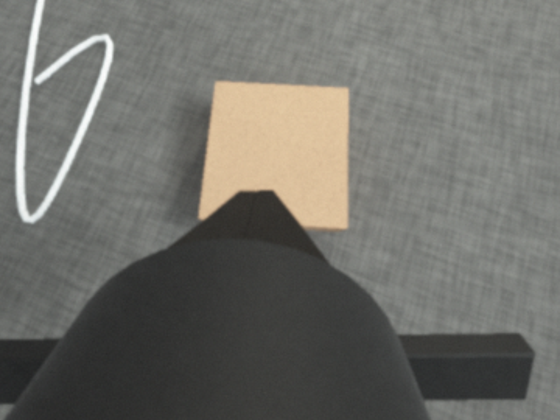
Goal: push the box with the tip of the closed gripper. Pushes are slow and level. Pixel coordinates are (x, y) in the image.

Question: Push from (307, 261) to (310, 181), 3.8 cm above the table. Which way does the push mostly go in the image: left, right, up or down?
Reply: up

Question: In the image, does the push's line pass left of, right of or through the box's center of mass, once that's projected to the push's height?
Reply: Right of it

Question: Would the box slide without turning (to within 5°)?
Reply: No.
